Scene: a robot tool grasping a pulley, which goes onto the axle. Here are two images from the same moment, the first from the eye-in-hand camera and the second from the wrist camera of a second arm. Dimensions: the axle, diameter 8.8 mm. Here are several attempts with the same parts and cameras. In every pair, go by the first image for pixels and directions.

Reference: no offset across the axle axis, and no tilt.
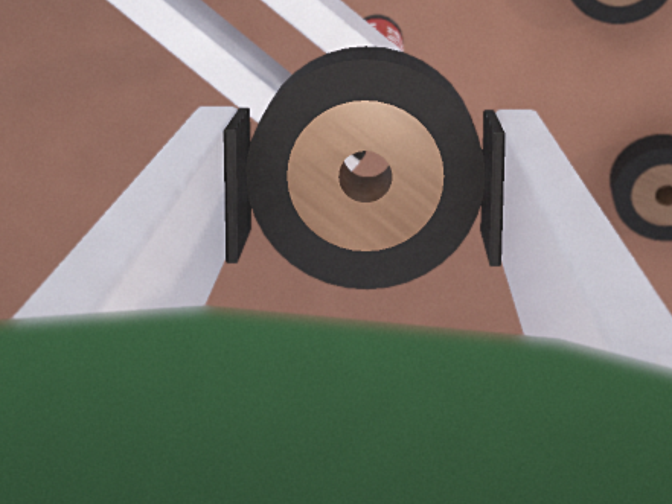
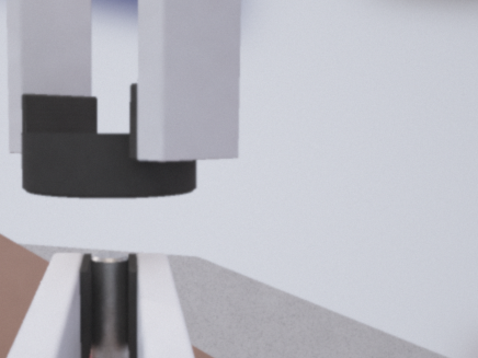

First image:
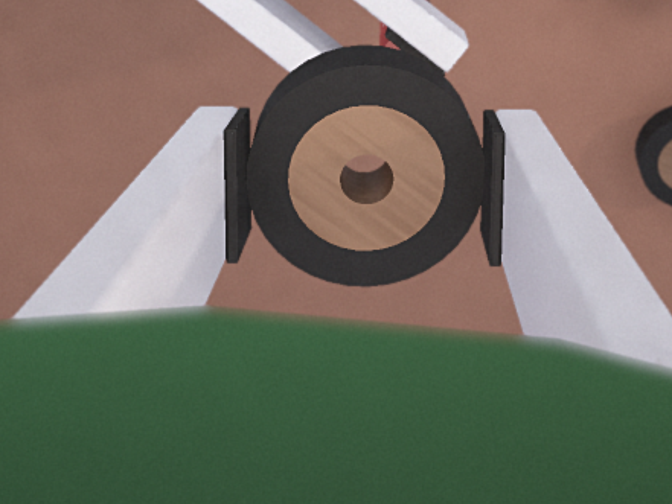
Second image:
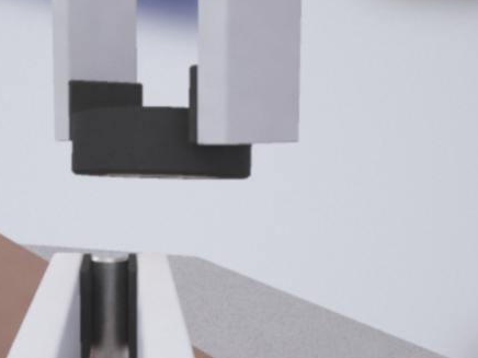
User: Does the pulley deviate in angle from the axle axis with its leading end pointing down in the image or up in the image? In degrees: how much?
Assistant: Up, 5 degrees

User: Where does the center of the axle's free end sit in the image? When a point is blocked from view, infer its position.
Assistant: (416, 89)

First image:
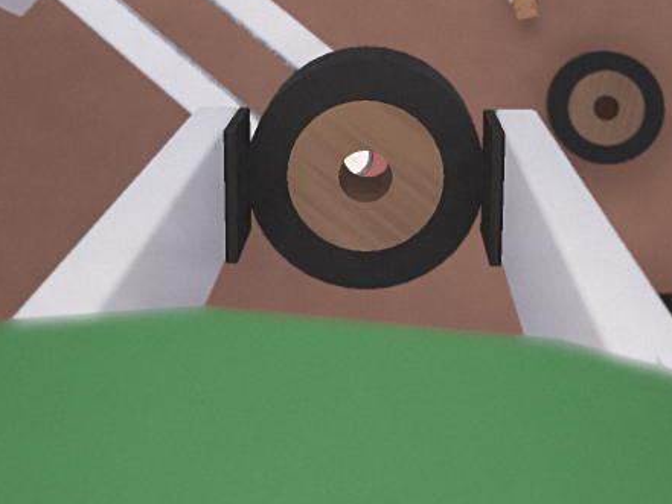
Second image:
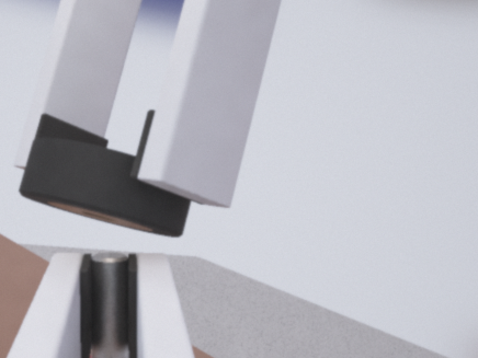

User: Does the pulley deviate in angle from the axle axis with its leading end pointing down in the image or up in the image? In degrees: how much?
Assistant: Up, 19 degrees

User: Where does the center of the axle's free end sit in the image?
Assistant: (349, 154)

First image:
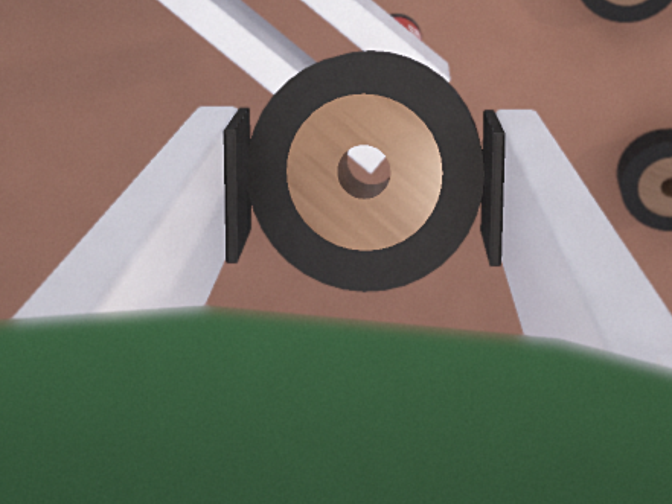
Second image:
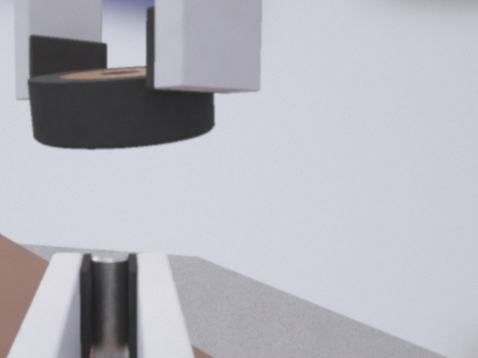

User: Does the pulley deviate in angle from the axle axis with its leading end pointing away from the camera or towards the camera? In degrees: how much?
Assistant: Away, 9 degrees

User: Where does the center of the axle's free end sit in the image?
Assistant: (400, 119)
